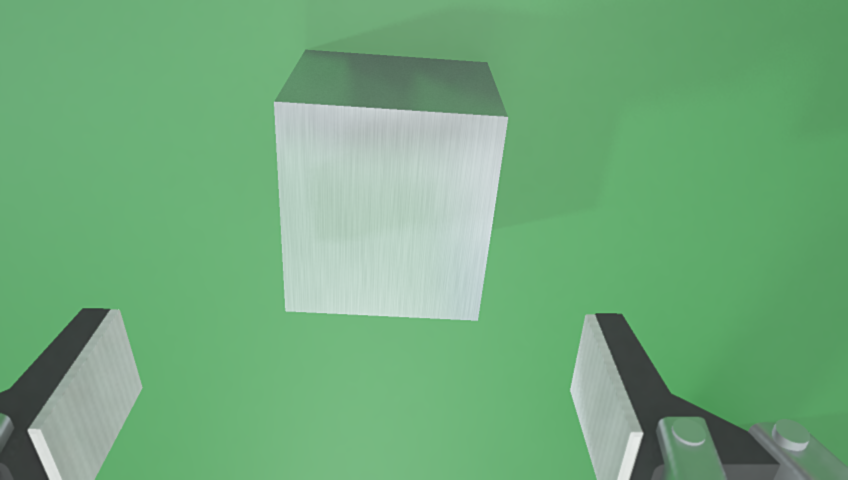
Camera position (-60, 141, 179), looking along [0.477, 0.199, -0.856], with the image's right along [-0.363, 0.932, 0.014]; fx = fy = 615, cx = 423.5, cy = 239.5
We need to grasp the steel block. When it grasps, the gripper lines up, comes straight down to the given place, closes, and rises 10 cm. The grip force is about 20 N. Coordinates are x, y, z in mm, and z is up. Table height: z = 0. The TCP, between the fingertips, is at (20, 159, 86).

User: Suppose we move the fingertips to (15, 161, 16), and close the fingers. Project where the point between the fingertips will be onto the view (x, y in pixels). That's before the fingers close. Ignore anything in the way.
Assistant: (385, 176)

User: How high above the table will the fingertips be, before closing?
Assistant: 16 mm

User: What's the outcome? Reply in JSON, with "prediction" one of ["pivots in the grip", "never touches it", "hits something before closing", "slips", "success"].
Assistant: {"prediction": "success"}
